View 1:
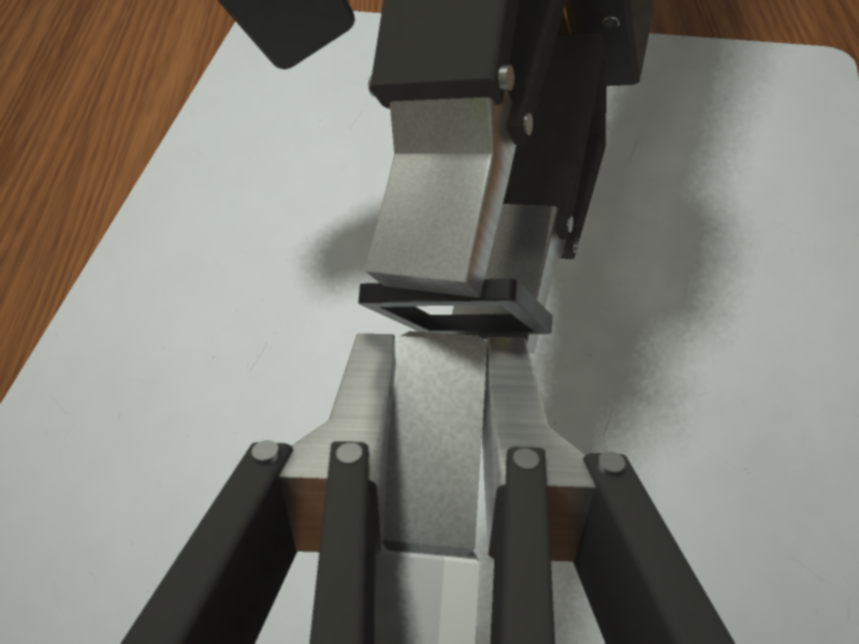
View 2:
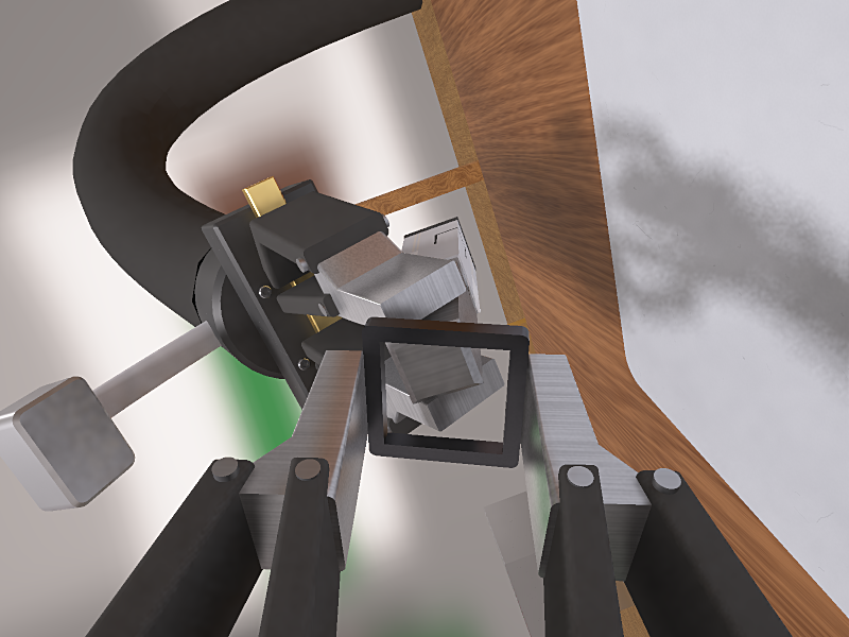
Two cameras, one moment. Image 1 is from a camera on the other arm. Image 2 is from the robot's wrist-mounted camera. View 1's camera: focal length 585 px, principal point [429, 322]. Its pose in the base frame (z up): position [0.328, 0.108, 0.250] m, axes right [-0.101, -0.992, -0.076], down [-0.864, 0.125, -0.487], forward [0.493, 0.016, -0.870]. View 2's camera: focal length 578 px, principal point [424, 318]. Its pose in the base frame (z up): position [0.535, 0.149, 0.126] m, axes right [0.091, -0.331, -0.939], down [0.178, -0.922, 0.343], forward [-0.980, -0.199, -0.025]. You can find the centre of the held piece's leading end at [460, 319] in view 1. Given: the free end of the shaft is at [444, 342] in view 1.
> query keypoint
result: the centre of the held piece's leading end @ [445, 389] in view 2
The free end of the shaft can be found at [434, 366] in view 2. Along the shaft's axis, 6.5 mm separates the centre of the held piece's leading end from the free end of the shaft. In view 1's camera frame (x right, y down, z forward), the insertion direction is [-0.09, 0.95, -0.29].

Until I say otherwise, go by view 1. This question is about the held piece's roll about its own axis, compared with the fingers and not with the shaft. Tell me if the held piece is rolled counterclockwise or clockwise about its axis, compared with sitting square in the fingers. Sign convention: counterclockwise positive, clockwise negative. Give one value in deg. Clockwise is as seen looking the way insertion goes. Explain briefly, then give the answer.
Across its leading end, its midline runs from [392, 320] to [535, 319]
Square in the fingers, that would run from [392, 320] to [535, 319]
So it's rolled about 0°
=> 0
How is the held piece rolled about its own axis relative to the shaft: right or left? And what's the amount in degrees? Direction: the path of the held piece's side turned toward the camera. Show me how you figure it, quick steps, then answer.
Across its leading end, its midline runs from [392, 320] to [535, 319]
Matched to the shaft, that would run from [384, 314] to [537, 325]
So it's rolled about 21° left
=> Left, 21 deg
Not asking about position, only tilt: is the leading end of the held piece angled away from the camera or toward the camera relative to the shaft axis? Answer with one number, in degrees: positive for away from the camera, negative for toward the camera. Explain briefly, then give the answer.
Leading end at [460, 319]
10 mm back along its center line: [463, 280]
If it were straight, that would be at [463, 282]
The difference has a component of 1.5 px toward the camera
At about 1.43 px/mm, that's 1.5 / 1.43 = 1.0 mm
Its tail end leans asin(1.0 / 10) = 6° that way, so its leading end points away from the camera
=> 6
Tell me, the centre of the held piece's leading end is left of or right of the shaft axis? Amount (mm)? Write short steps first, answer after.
Leading end at [460, 319], shaft at [444, 342]
Gap along the axis ≈ 6.5 mm
Pushed straight on, it lands at [458, 345]
Its miss has a component of 13.8 px right
Scale that way ≈ 4.12 px/mm
Offset = 13.8 / 4.12 = 3.3 mm
=> Right, 3.3 mm
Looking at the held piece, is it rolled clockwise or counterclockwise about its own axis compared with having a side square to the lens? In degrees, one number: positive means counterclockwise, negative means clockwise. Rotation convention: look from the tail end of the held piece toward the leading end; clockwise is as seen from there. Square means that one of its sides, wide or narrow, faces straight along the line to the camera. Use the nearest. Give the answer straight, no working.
-22
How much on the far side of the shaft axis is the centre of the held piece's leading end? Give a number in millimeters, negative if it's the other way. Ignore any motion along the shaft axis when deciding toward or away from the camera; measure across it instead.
1.6
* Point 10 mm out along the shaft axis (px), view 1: [447, 303]
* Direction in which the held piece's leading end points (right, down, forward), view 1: [-0.08, 0.98, -0.19]
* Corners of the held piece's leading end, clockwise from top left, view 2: [366, 315], [529, 325], [517, 456], [373, 443]
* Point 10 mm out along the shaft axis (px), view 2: [433, 387]
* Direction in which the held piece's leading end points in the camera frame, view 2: [0.14, -0.46, 0.88]
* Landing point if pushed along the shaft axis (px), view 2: [445, 375]
